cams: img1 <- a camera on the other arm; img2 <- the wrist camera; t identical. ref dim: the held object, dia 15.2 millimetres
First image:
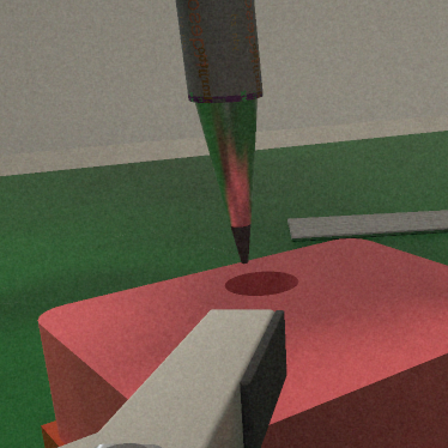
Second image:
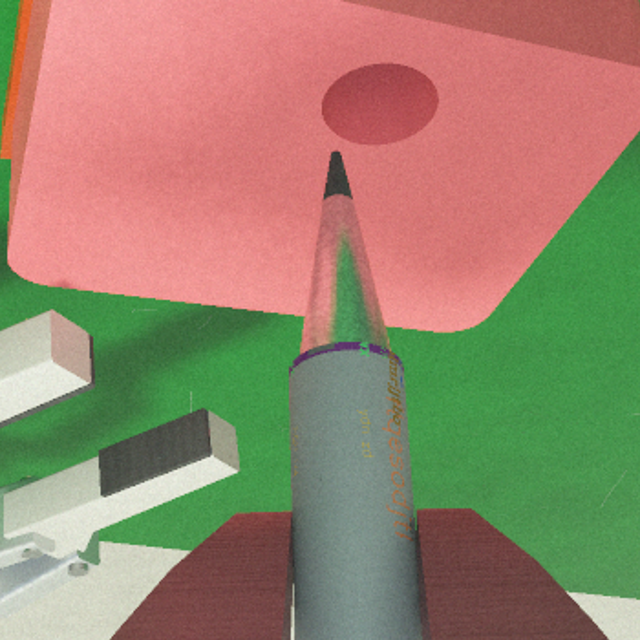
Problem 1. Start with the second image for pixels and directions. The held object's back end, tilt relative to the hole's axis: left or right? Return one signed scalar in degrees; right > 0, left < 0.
-3
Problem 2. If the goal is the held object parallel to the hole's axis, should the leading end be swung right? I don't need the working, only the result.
no
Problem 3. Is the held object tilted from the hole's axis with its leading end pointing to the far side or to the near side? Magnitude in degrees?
0°
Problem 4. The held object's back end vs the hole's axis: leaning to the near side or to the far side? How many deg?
0°
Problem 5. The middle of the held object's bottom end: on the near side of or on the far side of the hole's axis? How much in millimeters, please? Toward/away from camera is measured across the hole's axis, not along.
far side, 1 mm
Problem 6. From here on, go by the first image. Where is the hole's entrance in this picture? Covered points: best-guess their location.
(262, 283)
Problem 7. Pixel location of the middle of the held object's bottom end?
(244, 262)
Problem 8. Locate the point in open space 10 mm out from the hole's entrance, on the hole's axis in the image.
(259, 242)
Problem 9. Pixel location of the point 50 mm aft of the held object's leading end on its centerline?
(218, 28)
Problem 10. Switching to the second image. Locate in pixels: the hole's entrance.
(380, 105)
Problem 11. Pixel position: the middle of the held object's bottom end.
(335, 154)
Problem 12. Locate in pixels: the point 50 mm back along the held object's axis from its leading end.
(350, 464)
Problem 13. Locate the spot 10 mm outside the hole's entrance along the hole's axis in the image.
(387, 159)
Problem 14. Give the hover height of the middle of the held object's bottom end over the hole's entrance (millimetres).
7 mm
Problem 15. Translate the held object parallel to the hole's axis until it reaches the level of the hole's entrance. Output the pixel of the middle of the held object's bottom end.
(331, 115)
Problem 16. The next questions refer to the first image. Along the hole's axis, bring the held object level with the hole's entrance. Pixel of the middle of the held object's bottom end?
(247, 293)
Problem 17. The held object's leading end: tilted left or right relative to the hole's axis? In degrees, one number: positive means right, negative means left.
+2
